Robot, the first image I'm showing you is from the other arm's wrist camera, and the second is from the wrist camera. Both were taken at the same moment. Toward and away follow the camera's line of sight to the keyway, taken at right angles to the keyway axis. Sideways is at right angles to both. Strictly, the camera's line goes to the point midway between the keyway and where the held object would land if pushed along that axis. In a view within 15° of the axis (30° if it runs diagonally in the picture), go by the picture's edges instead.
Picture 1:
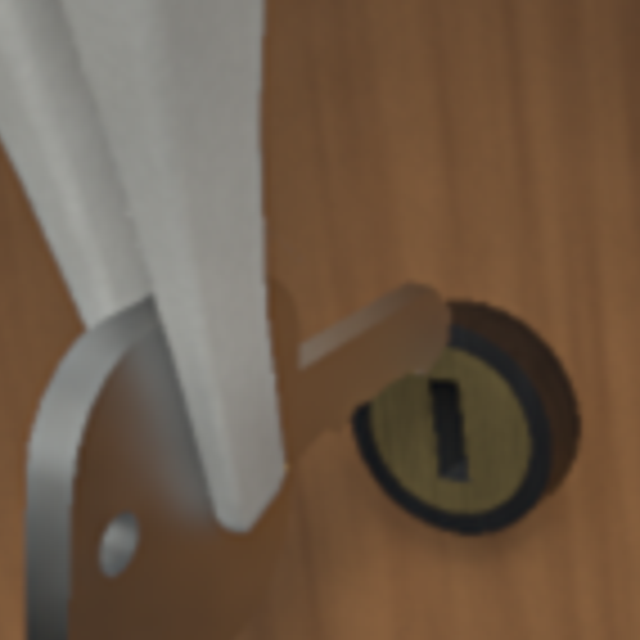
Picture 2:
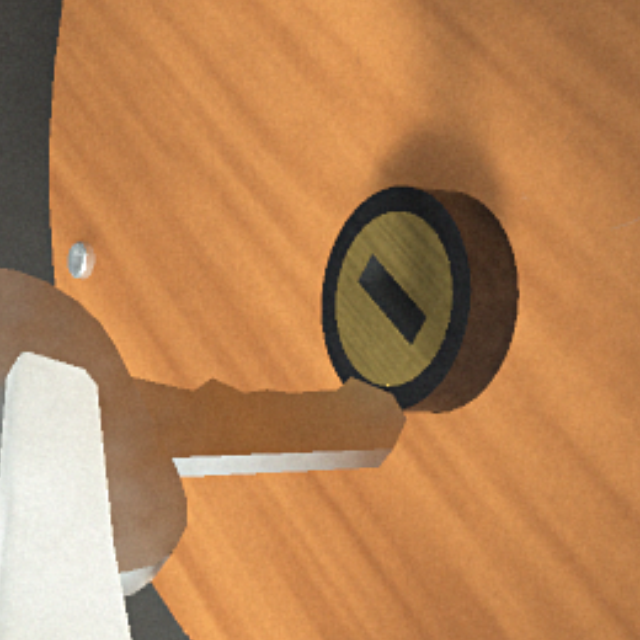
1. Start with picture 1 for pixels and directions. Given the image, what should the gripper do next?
Tilt the held key's tail end 2° to the far side, pivoting on its tip. Turn it 10° counterclockwise, as seen from its tail end. Move the held key 7.1 mm toward the bottom of the picture and 9.1 mm to the far side. Then guide it straight in.
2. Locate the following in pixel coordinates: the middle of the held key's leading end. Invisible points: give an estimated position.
(436, 322)
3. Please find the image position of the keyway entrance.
(449, 430)
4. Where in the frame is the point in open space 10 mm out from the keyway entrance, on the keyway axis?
(386, 480)
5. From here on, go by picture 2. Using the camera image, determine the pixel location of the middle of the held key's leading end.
(392, 415)
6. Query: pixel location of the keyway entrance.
(391, 298)
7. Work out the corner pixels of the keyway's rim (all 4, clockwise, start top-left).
(372, 253), (427, 316), (411, 346), (357, 281)
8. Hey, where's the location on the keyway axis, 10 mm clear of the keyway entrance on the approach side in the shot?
(291, 291)
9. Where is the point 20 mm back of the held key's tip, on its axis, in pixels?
(174, 421)
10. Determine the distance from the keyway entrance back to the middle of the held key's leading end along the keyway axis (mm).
5.4 mm
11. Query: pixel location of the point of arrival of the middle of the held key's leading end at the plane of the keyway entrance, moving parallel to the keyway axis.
(447, 417)
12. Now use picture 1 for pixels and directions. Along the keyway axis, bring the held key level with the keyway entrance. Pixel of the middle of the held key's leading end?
(470, 298)
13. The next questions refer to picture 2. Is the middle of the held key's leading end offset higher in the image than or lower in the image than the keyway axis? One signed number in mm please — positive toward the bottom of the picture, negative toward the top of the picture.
9.0
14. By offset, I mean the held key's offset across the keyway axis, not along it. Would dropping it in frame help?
No
